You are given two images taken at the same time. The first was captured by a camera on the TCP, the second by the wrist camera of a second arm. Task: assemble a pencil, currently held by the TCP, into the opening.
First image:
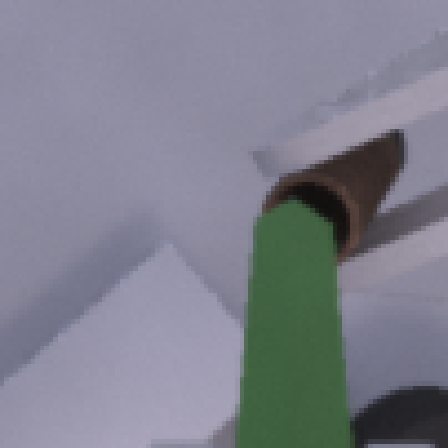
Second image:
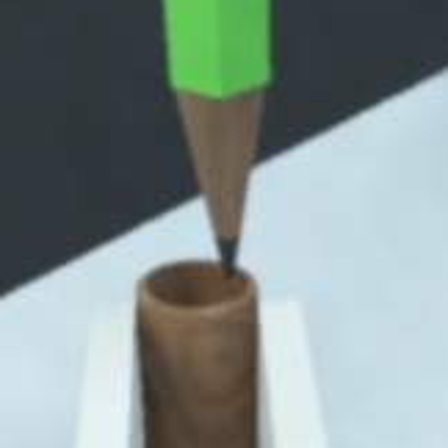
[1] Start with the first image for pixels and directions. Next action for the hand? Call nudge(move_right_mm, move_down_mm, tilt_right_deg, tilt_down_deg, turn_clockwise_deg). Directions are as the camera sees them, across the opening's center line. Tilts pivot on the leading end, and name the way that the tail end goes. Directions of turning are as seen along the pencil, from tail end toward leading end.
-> nudge(2.4, 3.0, -11, 3, 0)
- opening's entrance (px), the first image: (309, 223)
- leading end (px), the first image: (291, 201)
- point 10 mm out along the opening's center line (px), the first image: (295, 243)
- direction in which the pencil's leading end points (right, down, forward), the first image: [-0.05, -0.35, 0.94]
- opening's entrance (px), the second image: (196, 283)
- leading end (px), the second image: (229, 277)
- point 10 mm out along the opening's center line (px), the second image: (194, 200)
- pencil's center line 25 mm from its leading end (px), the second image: (219, 77)
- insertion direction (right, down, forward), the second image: [0.00, 0.87, 0.49]
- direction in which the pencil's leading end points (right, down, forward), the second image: [0.02, 0.75, 0.66]
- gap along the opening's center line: 0 mm
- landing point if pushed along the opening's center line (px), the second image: (229, 279)
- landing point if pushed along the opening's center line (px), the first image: (292, 201)
